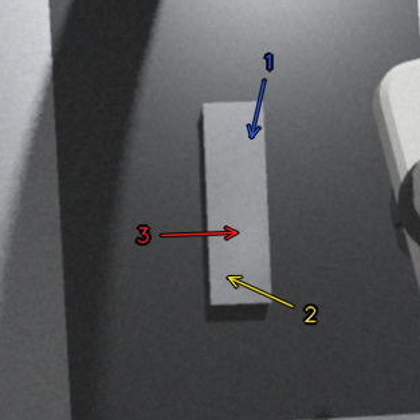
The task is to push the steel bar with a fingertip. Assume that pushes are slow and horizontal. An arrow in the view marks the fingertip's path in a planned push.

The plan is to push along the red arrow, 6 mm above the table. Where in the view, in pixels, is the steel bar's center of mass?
[236, 204]

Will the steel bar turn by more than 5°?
Yes.
